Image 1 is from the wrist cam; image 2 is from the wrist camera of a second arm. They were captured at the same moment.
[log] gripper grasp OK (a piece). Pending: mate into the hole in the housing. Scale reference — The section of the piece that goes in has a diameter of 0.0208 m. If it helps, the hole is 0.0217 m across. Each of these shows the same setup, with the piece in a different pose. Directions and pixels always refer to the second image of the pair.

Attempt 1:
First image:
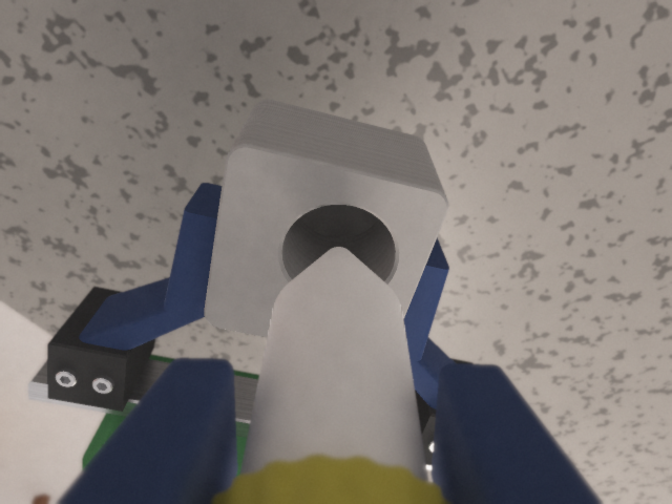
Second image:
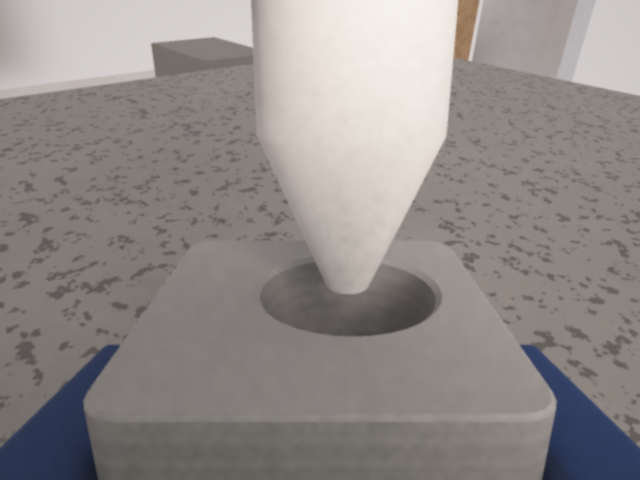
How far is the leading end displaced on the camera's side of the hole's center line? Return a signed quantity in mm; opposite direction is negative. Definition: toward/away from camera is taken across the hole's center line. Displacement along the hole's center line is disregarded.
0.0
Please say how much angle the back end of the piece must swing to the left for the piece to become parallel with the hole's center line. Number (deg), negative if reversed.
0.0
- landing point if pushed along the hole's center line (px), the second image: (347, 288)

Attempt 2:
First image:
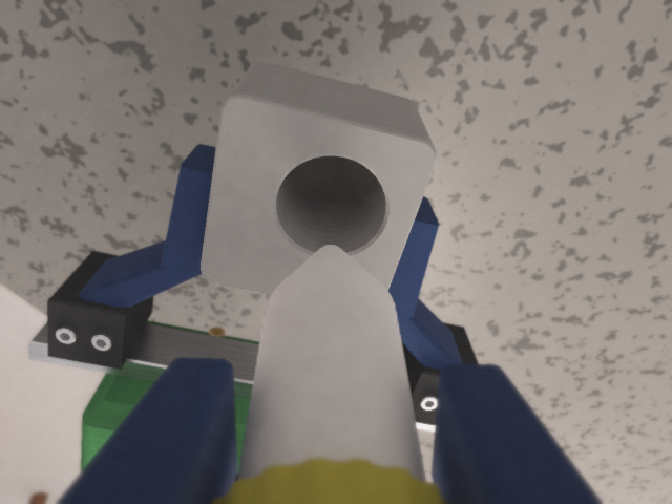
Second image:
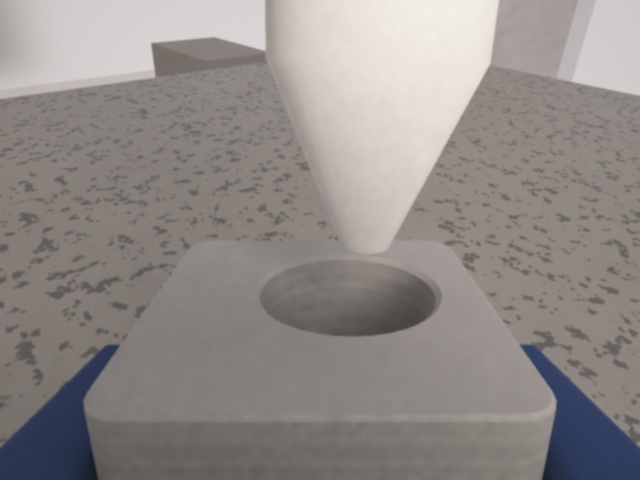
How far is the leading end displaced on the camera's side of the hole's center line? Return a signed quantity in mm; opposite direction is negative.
5.6
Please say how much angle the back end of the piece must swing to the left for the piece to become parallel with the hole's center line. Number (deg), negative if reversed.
1.4
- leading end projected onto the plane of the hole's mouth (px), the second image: (362, 309)

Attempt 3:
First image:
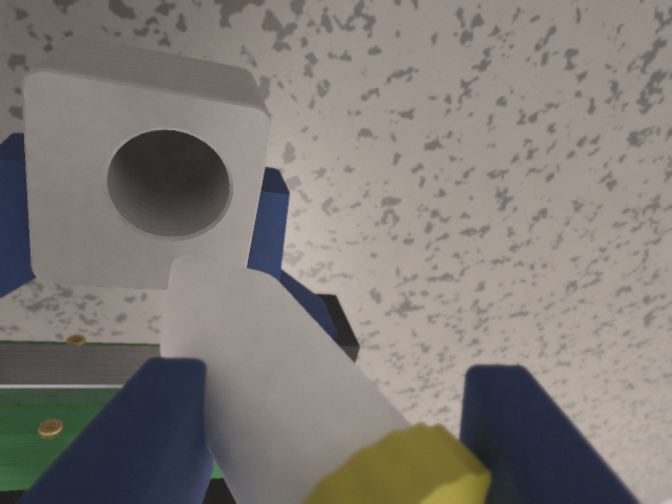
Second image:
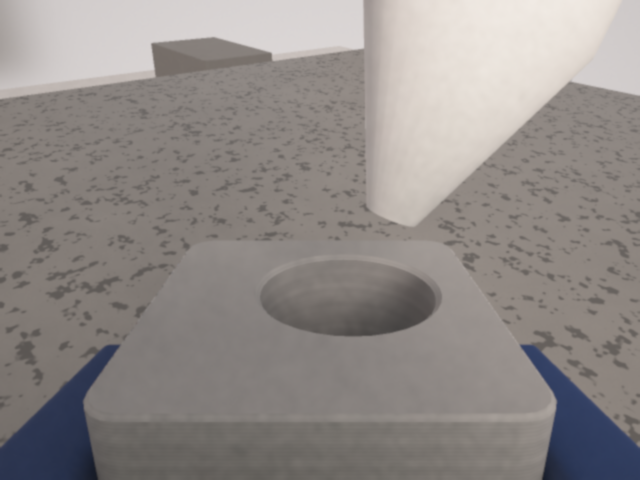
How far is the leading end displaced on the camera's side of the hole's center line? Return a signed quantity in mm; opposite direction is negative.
8.8
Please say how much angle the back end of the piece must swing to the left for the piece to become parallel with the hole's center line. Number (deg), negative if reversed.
19.7
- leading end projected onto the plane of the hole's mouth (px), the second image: (385, 325)
